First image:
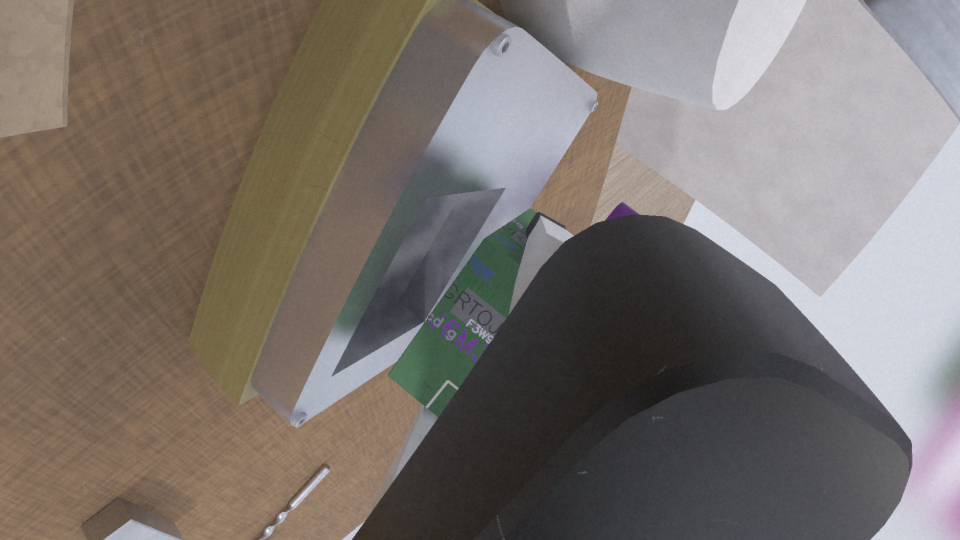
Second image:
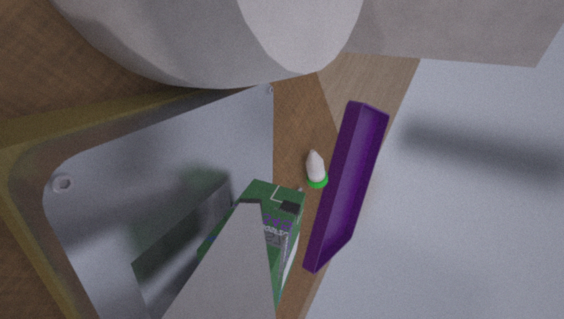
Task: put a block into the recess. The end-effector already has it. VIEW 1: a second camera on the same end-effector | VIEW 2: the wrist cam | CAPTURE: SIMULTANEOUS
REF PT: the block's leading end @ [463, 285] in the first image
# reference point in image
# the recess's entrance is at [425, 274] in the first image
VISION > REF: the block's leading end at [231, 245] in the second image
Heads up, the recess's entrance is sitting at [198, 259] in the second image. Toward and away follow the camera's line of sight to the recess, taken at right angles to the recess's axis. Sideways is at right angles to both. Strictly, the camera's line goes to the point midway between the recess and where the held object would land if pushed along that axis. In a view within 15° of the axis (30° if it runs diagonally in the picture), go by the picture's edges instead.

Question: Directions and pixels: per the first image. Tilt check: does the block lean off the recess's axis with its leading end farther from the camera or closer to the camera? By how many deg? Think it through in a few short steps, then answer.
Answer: If it were straight, the block would be seen about 79° from end-on
It's seen about 84° from end-on
Its back end leans 84 - 79 = 5° farther from the camera, so its leading end points closer to the camera
=> Closer, 5°
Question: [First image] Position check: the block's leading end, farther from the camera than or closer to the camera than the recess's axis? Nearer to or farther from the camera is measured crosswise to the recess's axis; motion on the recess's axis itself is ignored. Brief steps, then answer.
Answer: The first image: leading end at [463, 285], recess at [425, 274]
The second image: leading end at [231, 245], recess at [198, 259]
Let g be the gap along the axis, d the offset away from the first image's camera, and s the offset downward in the first image
s ≈ -4.4 mm
In the first image it looks 12.1 mm out along the axis: 0.96 g + 0.27 d = 12.1
In the second image it looks -12.4 mm across the axis (down is positive): -0.57 d + 0.82 s = -12.4
Solving: g = 8.3 mm, d = 15.4 mm
=> Farther
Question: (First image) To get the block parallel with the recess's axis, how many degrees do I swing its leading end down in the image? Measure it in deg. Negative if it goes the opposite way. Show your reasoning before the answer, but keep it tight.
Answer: Leading end at [463, 285]
10 mm back along its center line: [488, 304]
If it were straight, that would be at [488, 303]
The difference has a component of 0.9 px down in the image
At about 3.13 px/mm, that's 0.9 / 3.13 = 0.3 mm
Its back end leans asin(0.3 / 10) = 2° that way, so its leading end points up in the image
=> 2
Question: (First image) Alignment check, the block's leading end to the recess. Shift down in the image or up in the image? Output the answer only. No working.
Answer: Down
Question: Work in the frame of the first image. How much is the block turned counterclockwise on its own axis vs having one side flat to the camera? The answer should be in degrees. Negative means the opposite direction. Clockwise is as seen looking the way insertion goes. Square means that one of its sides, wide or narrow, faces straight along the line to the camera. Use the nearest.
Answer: 25
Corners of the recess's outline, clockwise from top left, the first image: [426, 197], [506, 187], [424, 321], [330, 377]
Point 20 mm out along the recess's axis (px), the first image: [478, 314]
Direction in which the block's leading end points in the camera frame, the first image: [-0.78, -0.62, 0.09]
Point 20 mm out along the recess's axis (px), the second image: [232, 274]
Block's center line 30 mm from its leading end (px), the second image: [284, 264]
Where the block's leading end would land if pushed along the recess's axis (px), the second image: [218, 240]
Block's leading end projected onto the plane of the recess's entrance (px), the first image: [443, 270]
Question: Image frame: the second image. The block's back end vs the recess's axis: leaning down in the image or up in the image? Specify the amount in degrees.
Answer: Up, 2°
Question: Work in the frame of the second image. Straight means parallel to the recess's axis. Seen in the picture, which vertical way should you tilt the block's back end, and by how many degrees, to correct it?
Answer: Down, 2°
